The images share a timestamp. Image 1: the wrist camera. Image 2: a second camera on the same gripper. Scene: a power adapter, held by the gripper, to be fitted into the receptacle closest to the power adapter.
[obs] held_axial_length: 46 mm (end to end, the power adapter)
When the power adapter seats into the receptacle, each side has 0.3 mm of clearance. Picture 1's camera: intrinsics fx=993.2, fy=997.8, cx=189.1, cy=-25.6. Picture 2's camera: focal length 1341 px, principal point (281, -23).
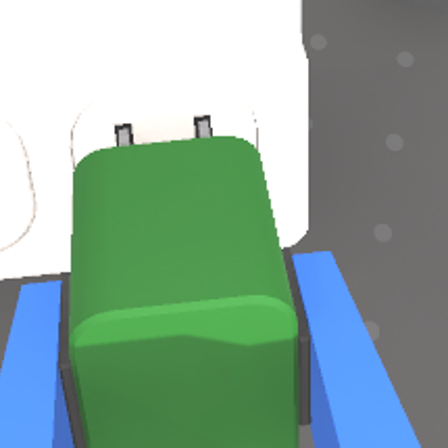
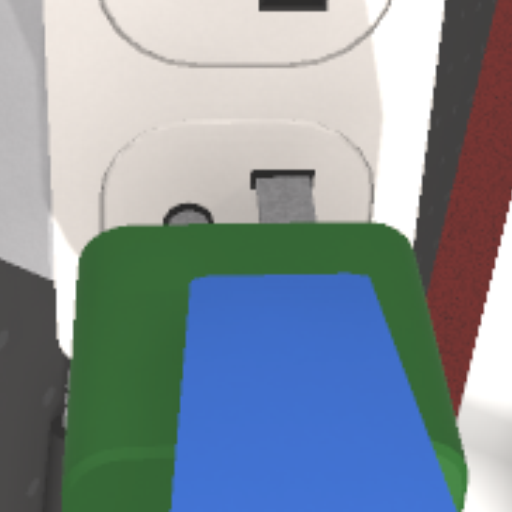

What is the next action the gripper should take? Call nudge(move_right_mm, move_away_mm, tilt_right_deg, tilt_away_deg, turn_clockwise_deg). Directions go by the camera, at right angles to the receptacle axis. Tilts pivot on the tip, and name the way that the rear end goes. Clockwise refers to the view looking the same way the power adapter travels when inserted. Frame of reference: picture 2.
nudge(0.0, 0.0, 0, 0, 0)
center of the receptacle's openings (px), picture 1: (166, 163)
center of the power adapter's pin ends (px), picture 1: (166, 163)
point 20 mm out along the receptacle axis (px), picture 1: (175, 254)
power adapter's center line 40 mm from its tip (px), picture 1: (187, 370)
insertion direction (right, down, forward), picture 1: [-0.08, -0.50, 0.86]
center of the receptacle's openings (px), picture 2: (237, 222)
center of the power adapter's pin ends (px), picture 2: (237, 223)
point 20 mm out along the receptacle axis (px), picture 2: (247, 344)
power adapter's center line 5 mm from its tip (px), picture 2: (239, 251)
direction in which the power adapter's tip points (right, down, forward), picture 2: [-0.08, -0.50, 0.86]
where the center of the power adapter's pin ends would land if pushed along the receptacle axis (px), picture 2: (237, 222)
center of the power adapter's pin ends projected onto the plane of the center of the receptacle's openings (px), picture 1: (166, 163)
